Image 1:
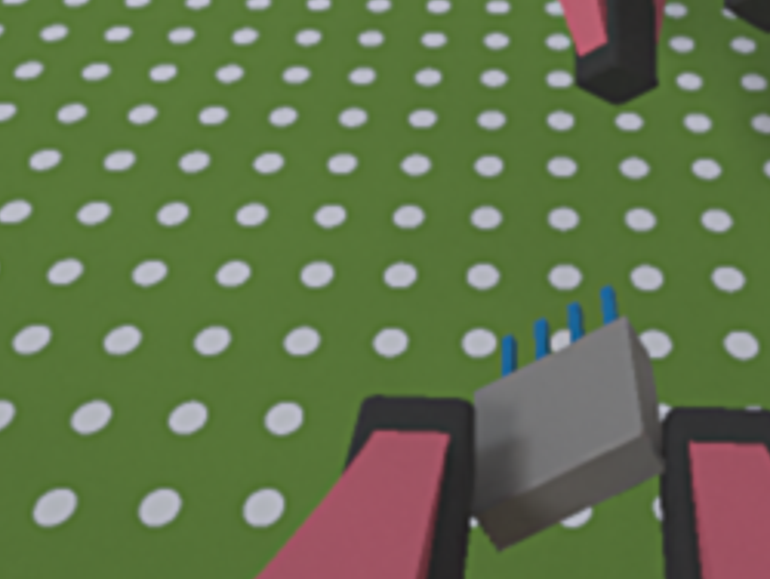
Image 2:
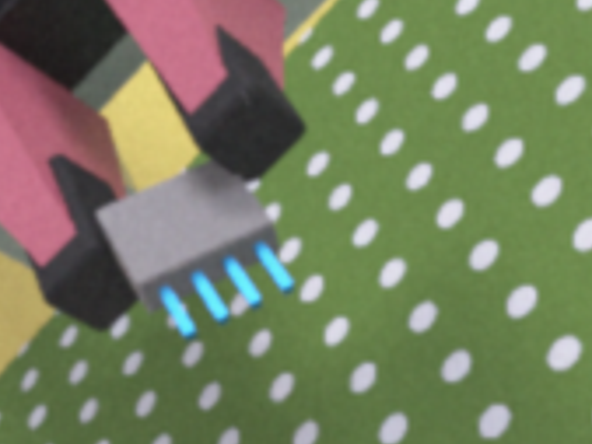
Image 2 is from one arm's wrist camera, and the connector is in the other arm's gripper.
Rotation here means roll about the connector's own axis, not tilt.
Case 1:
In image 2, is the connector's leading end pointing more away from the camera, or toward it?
toward
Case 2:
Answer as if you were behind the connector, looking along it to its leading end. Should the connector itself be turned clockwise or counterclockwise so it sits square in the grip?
clockwise
